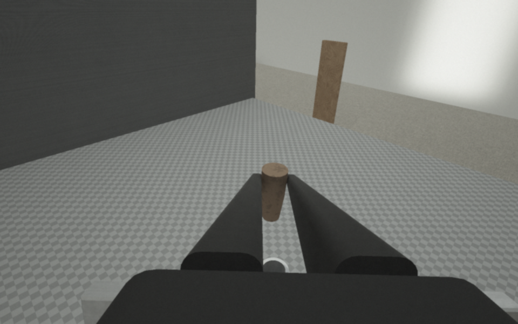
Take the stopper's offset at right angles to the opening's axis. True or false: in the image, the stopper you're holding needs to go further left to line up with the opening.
False
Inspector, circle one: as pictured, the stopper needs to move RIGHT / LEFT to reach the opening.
Right
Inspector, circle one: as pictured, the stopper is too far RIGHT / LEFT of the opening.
Left
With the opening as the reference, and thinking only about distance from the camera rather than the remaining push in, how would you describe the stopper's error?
Further from the camera than the target
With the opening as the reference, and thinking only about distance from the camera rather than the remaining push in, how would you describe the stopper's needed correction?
Closer to the camera
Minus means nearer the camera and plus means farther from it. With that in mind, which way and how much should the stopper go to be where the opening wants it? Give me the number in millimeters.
-16 mm
